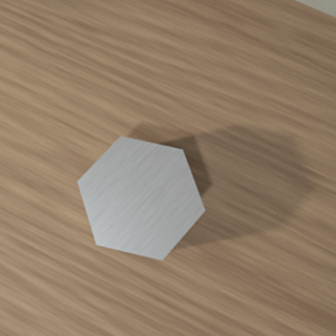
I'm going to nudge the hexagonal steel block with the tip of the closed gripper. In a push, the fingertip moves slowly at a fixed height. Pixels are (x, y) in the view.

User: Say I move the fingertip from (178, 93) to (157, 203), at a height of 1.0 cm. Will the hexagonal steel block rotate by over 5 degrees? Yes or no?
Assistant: Yes
